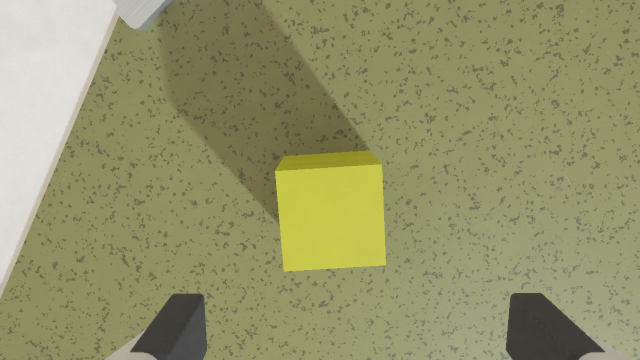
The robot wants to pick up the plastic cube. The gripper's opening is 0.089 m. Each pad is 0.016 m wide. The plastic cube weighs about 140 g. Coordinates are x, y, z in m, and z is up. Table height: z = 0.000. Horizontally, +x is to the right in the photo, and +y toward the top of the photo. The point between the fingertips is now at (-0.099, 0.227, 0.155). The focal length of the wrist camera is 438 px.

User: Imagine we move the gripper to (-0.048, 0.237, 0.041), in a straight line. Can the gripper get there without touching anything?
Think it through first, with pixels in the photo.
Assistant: Path of the gripper's tip: (356, 322) to (434, 199)
Height above the table: 0.155 m to 0.041 m
After 0.112 m, a finger hits the plastic cube at (328, 224).
Answer: No.

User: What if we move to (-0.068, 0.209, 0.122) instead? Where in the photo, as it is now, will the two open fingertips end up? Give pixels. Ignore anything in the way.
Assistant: (313, 322) and (550, 322)

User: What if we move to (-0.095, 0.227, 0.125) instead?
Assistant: (238, 281) and (485, 281)

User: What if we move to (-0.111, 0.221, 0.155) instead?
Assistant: (170, 342) and (468, 341)

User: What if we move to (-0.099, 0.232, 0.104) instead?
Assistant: (237, 248) and (456, 248)
